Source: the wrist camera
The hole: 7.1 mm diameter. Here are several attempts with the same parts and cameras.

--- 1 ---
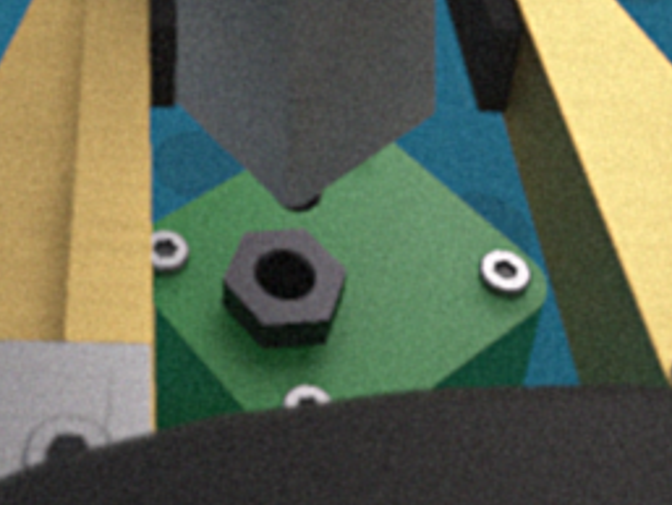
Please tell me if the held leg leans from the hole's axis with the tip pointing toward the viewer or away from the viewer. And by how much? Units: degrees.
away, 4 degrees
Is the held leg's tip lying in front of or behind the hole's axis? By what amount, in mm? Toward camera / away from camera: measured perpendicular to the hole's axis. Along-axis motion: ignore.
in front, 4.0 mm
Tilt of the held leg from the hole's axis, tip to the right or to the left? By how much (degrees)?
right, 3 degrees
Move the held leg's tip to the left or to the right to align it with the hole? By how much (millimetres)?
left, 0.6 mm
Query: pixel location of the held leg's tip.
(297, 193)
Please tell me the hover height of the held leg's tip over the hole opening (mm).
19.7 mm

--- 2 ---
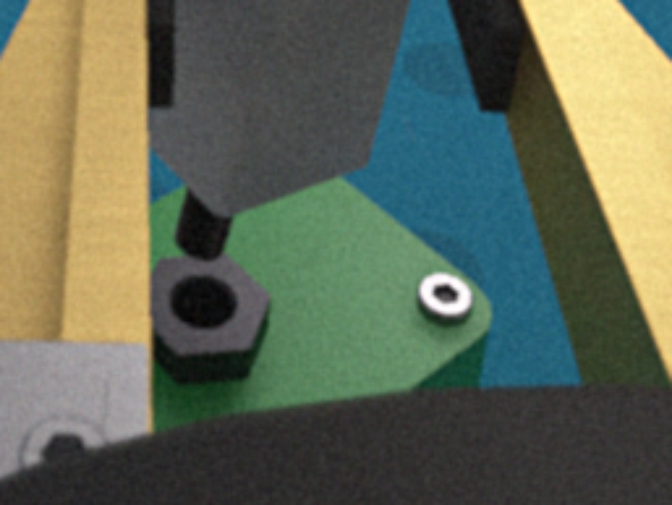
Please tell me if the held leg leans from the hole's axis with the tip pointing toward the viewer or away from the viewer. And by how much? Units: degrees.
toward, 5 degrees
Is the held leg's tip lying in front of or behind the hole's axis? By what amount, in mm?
in front, 1.4 mm
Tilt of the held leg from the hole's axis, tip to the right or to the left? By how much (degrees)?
left, 11 degrees
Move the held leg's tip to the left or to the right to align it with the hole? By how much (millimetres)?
right, 0.7 mm
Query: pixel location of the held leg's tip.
(198, 243)
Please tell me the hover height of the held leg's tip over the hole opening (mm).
10.5 mm
